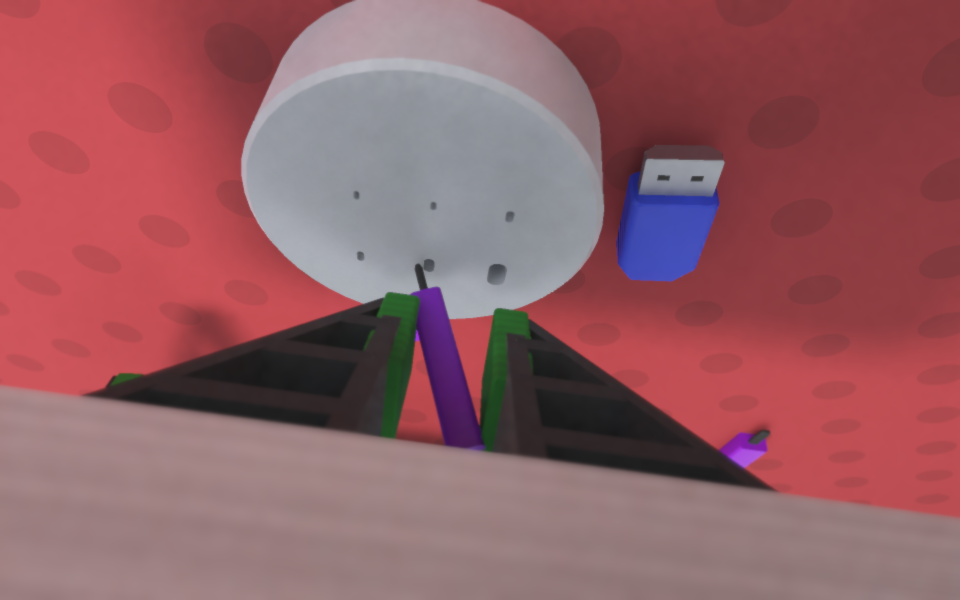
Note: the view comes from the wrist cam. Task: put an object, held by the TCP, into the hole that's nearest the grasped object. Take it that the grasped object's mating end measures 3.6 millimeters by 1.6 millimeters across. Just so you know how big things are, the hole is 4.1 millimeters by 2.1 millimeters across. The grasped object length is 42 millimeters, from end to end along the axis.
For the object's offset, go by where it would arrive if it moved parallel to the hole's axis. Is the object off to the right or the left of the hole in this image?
The left

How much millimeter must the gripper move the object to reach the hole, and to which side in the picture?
2.1 mm to the right

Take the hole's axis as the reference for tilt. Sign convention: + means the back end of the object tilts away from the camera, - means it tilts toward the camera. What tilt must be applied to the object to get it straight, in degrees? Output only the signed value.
+4.4

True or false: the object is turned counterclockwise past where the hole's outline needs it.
True

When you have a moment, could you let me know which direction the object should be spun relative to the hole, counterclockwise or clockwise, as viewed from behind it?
Clockwise

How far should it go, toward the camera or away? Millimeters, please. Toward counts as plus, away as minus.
+0.8 mm

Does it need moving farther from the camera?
No.

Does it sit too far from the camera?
Yes.

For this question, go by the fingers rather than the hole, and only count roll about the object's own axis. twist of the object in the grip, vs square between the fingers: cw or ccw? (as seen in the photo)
ccw

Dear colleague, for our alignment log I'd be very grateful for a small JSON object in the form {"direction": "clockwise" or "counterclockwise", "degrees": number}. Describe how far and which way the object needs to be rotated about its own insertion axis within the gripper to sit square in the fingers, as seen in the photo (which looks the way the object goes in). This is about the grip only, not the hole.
{"direction": "clockwise", "degrees": 11.4}

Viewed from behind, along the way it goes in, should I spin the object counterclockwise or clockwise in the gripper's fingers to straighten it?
clockwise

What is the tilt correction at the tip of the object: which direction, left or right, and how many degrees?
Right, 18.9°

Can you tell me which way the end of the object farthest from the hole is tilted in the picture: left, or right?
Right

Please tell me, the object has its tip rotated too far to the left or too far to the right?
Too far to the left.
